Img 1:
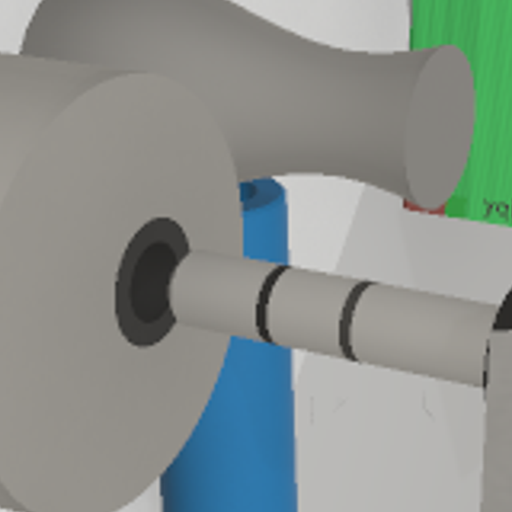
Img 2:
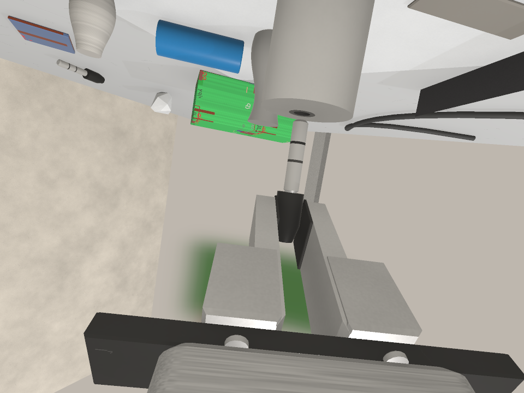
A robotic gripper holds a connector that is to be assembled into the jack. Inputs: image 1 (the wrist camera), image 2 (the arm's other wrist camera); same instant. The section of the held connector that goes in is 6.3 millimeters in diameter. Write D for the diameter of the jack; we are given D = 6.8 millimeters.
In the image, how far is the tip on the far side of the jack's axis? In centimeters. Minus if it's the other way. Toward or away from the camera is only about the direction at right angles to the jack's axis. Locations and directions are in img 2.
+0.02
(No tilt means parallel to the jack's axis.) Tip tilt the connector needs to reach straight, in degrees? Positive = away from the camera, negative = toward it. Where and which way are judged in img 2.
-2°
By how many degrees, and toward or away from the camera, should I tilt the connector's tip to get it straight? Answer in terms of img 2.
2 degrees, toward the camera.
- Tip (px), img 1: [184, 285]
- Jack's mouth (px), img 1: [154, 282]
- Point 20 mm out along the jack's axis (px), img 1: [371, 323]
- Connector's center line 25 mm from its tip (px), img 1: [457, 339]
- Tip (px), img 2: [301, 120]
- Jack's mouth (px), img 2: [302, 113]
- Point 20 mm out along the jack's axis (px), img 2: [293, 161]
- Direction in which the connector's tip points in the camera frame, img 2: [0.14, -0.99, -0.05]
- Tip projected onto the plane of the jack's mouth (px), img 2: [302, 113]
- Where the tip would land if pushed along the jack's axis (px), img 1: [154, 279]
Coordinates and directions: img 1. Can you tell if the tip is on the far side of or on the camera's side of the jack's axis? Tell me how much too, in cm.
0.00 cm
